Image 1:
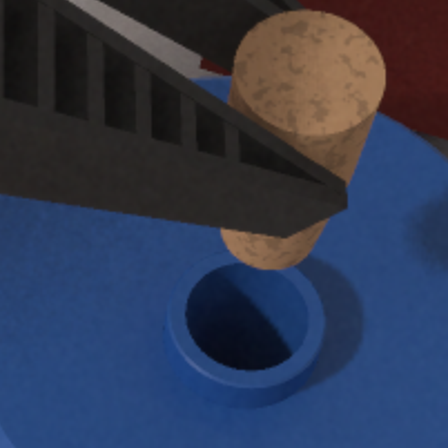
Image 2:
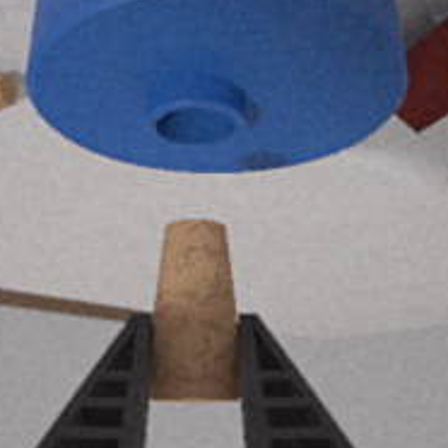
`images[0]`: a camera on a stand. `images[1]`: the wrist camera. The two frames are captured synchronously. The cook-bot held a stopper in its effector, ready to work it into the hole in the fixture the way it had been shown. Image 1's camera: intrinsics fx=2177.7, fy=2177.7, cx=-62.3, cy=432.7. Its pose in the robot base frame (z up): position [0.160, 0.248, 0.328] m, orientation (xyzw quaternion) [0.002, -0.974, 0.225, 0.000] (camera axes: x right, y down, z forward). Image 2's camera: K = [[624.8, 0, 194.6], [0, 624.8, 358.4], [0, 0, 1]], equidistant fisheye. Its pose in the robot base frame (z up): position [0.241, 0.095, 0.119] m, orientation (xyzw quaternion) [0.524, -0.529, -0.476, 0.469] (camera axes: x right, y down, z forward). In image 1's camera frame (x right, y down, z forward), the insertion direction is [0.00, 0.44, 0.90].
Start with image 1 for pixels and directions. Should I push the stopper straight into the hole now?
Yes. It's lined up and straight, so guide it straight in.
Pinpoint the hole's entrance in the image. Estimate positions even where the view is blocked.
(247,316)
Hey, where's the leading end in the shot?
(268,228)
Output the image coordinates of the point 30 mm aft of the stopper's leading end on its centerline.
(302,99)
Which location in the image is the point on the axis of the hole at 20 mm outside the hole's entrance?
(266,244)
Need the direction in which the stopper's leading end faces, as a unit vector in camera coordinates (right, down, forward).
[0.00, 0.44, 0.90]
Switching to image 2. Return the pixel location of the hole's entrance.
(195,127)
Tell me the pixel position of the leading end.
(195,228)
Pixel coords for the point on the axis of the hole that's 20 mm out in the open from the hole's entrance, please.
(195,211)
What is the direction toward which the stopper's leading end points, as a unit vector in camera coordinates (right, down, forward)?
[0.00, -0.99, 0.11]
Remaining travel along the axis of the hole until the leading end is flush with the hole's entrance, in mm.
24 mm
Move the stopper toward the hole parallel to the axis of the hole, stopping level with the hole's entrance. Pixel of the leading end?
(195,127)
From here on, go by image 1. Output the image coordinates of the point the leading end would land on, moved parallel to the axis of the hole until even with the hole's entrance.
(245,315)
